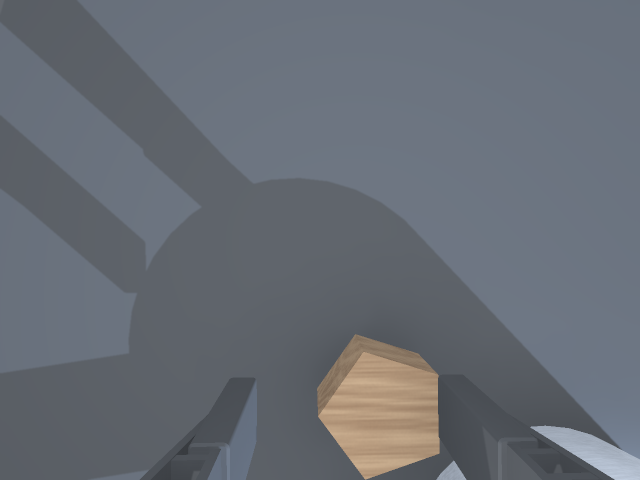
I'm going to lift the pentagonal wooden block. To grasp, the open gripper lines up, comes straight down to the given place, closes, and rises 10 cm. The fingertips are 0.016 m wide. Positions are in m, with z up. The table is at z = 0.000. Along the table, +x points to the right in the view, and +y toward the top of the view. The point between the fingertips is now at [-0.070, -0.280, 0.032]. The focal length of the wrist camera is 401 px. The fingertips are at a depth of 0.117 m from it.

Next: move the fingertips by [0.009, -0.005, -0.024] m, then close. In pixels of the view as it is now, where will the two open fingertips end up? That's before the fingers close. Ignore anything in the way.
[293, 395] and [442, 392]

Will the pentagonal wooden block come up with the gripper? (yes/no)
yes

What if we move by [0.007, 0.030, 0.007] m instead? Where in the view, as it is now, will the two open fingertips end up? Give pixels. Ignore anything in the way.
[279, 311] and [470, 309]

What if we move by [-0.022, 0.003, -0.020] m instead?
[201, 377] and [356, 375]

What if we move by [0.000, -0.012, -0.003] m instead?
[259, 447] and [435, 443]

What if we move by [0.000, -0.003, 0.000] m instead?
[257, 420] and [437, 417]
